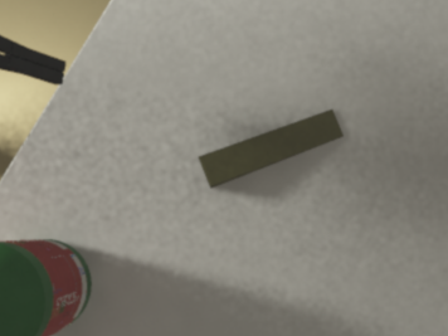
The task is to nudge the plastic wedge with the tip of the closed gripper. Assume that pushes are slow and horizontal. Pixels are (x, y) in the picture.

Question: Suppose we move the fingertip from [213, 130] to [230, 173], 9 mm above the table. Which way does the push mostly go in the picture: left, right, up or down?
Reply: down

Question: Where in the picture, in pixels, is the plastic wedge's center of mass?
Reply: [254, 154]

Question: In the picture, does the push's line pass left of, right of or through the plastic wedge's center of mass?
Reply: Left of it

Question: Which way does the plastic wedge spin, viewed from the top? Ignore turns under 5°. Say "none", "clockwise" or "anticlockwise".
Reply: anticlockwise
